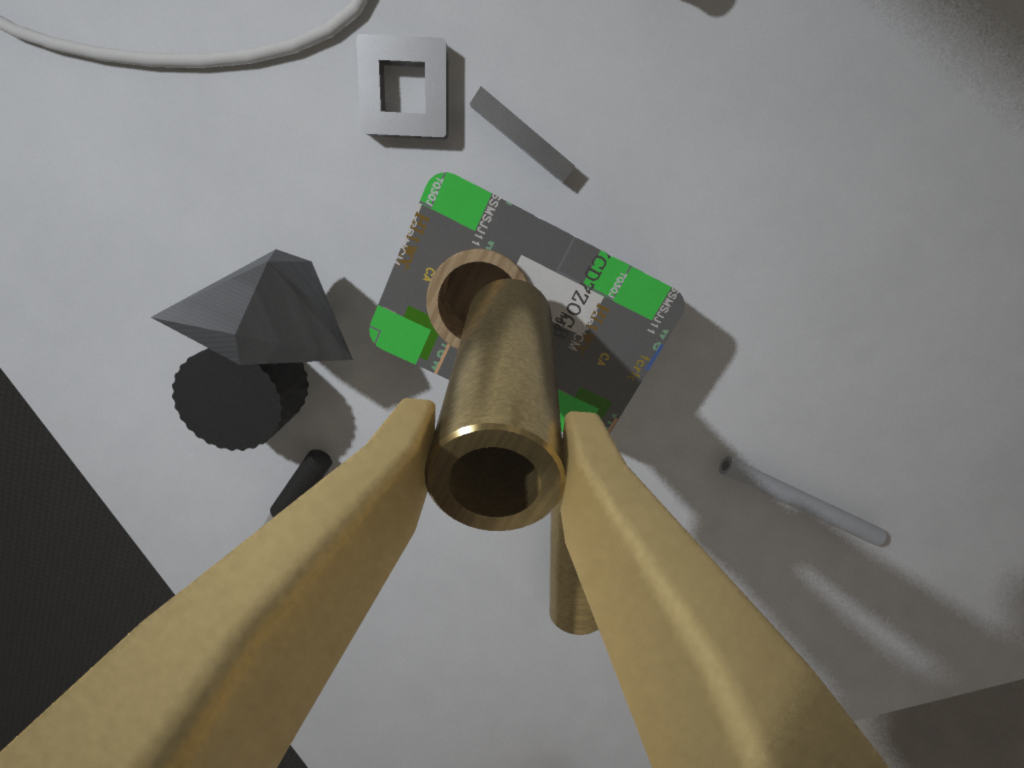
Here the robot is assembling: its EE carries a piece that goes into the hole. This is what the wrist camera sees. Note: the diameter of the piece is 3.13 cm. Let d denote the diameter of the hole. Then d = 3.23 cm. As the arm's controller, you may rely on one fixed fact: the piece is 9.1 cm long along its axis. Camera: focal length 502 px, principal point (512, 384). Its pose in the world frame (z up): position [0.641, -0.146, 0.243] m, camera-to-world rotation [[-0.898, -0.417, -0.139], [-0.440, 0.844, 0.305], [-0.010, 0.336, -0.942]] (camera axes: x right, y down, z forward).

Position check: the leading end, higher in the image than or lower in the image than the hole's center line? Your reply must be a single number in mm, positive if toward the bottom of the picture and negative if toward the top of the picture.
4.0
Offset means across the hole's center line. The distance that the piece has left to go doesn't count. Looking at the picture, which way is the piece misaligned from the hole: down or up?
Down
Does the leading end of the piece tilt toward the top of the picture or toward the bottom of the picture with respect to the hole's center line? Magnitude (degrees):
11° up
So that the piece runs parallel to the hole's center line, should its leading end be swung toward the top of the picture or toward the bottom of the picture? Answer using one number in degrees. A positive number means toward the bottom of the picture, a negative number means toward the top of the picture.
11
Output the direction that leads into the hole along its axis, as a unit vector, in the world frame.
[0.00, 0.00, -1.00]
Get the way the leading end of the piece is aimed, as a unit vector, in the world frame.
[0.06, -0.18, -0.98]
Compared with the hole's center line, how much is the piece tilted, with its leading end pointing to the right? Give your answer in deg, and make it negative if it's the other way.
1
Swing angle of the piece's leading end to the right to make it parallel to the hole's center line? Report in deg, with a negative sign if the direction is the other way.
-1
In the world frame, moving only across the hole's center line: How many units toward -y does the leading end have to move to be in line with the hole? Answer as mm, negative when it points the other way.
-1.7
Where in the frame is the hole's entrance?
(479, 303)
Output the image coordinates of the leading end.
(510, 318)
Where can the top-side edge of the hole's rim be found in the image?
(478, 261)
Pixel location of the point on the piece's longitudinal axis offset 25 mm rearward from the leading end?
(507, 348)
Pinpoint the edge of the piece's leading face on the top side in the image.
(509, 278)
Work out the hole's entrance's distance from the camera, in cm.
19.8 cm
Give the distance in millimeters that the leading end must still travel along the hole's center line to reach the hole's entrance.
Can't tell exactly from nearly end-on: about 1 to 21 mm. A look from the side would settle it.
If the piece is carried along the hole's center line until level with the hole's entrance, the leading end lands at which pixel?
(510, 314)
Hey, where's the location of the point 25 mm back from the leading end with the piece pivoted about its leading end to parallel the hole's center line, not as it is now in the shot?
(508, 335)
